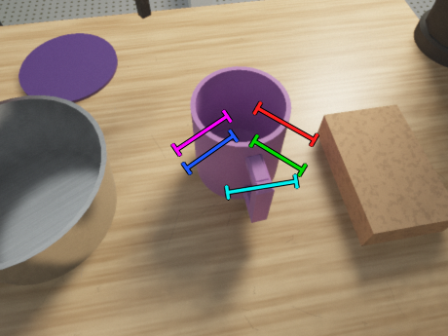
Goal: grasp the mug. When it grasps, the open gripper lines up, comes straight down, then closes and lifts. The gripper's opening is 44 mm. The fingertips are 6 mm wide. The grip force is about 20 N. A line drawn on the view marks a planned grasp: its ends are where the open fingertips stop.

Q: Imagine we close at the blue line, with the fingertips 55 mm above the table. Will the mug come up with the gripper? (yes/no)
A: yes
